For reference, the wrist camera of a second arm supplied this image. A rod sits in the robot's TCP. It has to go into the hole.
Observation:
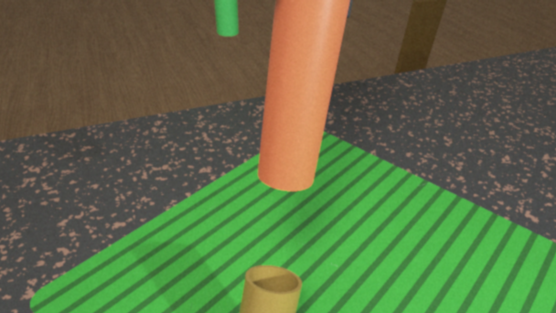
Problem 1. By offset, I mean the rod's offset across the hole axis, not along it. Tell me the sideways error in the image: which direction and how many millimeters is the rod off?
Left, 4.6 mm
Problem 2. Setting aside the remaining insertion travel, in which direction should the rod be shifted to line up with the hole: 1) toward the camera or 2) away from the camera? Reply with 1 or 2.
2
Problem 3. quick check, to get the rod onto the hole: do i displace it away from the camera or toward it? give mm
away from the camera, 5.5 mm
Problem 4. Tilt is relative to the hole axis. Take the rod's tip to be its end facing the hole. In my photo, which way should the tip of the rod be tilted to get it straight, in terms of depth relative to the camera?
Toward the camera
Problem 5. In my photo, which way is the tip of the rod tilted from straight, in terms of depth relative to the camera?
Away from the camera
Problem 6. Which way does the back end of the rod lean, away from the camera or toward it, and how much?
Toward the camera, 15 degrees.
